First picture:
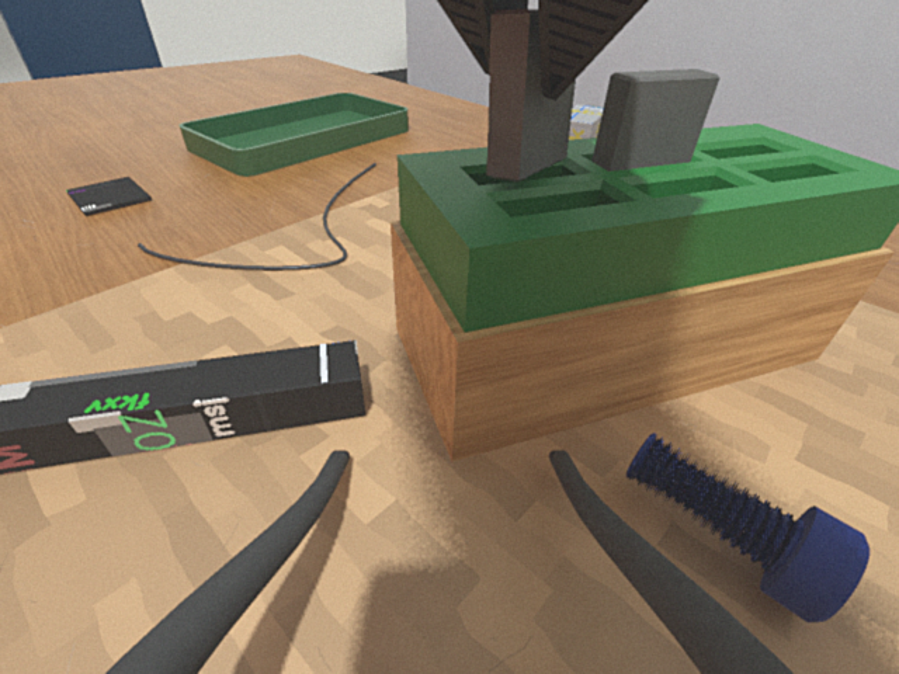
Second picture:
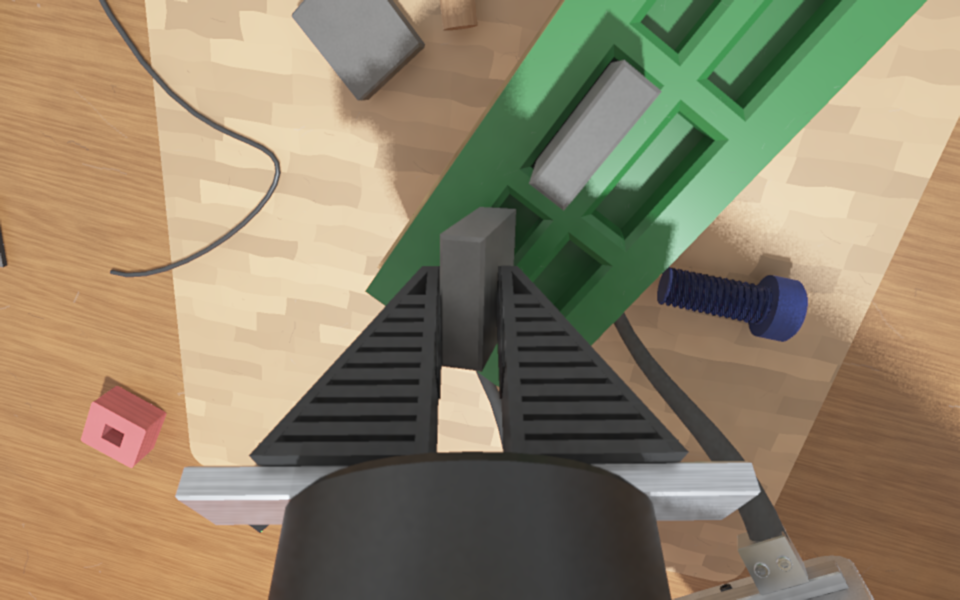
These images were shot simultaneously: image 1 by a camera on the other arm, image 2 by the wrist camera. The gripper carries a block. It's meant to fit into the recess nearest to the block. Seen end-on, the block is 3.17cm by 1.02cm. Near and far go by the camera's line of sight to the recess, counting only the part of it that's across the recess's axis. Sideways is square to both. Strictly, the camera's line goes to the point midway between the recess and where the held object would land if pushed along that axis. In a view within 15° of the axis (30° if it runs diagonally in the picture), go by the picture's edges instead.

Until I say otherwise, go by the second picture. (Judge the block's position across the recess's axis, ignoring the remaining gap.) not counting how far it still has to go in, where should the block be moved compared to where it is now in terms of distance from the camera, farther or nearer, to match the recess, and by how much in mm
nearer, 1 mm

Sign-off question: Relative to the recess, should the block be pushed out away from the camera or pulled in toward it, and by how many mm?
In toward the camera, 1 mm

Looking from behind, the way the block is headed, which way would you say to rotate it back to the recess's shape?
Clockwise.

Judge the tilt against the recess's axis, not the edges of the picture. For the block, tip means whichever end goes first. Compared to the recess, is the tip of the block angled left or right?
Right.

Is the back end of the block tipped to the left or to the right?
left

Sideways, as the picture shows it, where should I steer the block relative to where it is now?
Further left

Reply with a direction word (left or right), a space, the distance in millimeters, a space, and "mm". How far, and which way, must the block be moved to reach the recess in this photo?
left 3 mm
